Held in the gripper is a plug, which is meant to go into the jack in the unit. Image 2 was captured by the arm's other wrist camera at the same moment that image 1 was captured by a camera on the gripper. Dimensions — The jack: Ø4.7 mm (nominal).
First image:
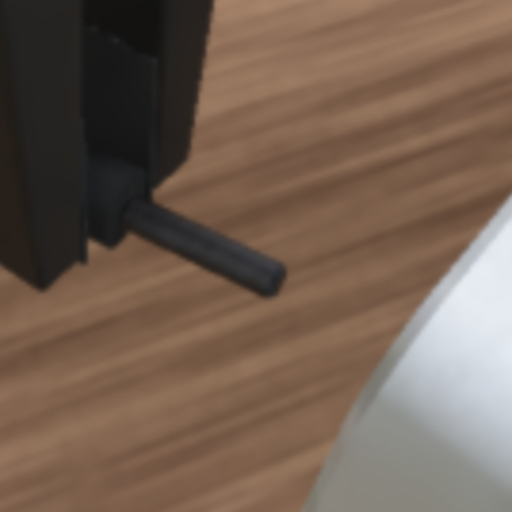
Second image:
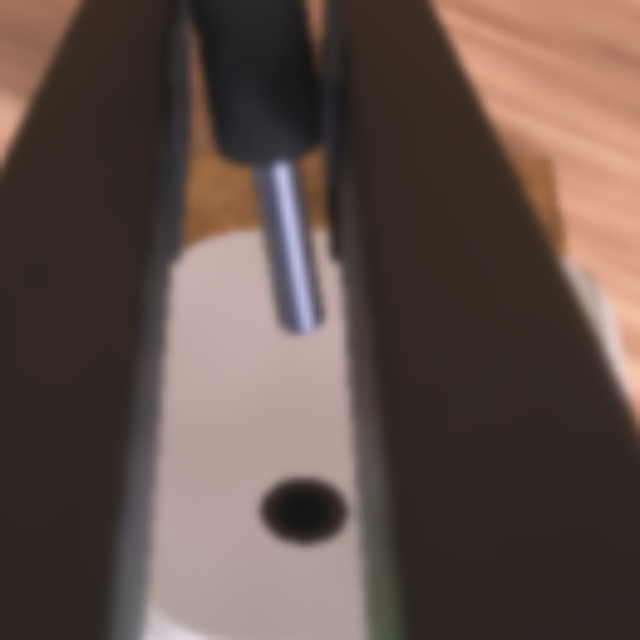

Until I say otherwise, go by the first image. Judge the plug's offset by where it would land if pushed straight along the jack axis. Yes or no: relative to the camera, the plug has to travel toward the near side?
Yes
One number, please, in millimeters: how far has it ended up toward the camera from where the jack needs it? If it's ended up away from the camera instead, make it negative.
-5.0 mm
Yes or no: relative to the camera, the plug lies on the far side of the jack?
Yes
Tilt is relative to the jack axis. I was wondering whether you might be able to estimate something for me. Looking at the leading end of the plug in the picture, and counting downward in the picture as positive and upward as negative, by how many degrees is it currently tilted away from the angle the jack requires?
-10°
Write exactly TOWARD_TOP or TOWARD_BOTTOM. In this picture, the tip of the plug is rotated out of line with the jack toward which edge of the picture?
TOWARD_TOP
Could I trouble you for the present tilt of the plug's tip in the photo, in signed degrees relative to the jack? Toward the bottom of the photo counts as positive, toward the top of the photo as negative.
-10°
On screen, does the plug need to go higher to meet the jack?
Yes
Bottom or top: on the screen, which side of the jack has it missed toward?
bottom
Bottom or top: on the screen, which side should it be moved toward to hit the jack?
top
